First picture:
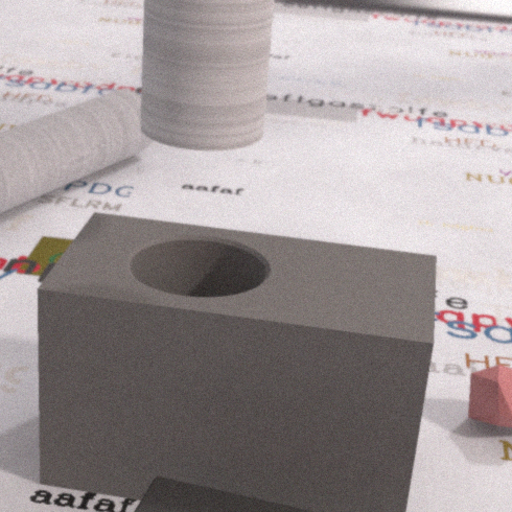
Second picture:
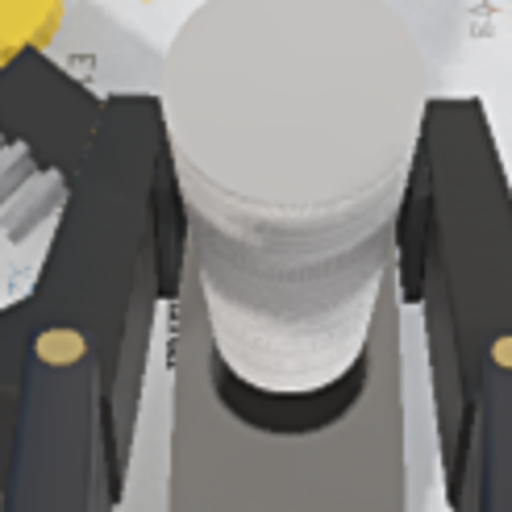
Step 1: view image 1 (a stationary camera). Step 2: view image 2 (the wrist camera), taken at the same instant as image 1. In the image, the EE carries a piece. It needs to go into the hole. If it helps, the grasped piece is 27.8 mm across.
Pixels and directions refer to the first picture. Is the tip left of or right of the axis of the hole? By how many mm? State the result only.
Left, 0.9 mm
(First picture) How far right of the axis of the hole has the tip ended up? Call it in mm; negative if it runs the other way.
-0.9
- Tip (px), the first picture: [202, 129]
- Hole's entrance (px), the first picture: [198, 264]
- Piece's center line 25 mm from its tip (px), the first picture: [208, 18]
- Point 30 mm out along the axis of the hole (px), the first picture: [205, 144]
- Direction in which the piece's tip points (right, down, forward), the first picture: [-0.06, 0.89, 0.46]
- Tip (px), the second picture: [290, 323]
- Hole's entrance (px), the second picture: [288, 361]
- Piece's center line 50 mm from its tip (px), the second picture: [291, 248]
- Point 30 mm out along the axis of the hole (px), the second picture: [289, 331]
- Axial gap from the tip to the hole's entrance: 33.3 mm
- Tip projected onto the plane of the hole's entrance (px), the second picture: [289, 357]
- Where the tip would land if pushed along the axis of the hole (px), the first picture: [194, 263]
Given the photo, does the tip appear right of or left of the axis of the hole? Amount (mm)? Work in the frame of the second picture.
Right, 0.1 mm
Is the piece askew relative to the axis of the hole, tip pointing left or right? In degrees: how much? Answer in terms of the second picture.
Right, 0.1°
